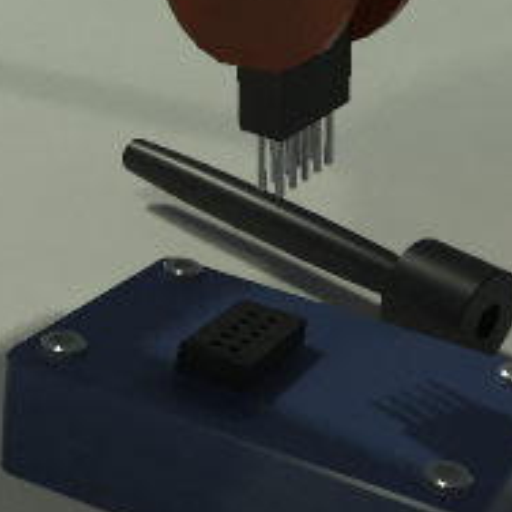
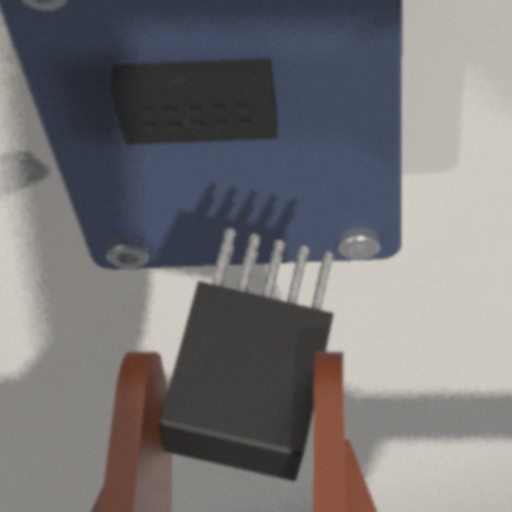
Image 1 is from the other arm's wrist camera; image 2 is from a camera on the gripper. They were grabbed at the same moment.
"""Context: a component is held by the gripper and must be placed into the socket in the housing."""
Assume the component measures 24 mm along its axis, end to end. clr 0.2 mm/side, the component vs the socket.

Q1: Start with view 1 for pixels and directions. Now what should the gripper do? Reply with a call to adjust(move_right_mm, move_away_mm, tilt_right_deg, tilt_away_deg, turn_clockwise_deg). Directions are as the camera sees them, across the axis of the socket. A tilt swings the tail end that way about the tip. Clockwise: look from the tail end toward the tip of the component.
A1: adjust(-3.4, -8.1, 8, 8, -11)
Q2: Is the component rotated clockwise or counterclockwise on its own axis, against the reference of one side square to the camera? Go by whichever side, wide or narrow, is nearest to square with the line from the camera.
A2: clockwise
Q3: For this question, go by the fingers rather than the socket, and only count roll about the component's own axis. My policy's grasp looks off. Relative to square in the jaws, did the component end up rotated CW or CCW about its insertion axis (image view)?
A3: CW
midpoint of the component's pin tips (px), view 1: [296, 176]
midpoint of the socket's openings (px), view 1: [245, 331]
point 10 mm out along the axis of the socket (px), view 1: [256, 254]
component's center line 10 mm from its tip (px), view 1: [295, 97]
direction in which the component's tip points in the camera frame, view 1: [0.00, 0.81, 0.58]
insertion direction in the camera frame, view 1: [-0.14, 0.88, 0.46]
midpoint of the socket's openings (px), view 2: [195, 115]
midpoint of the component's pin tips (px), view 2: [278, 250]
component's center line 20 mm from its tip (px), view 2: [237, 417]
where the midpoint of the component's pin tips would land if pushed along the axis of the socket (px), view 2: [277, 113]
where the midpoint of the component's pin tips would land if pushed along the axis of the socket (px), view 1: [276, 307]
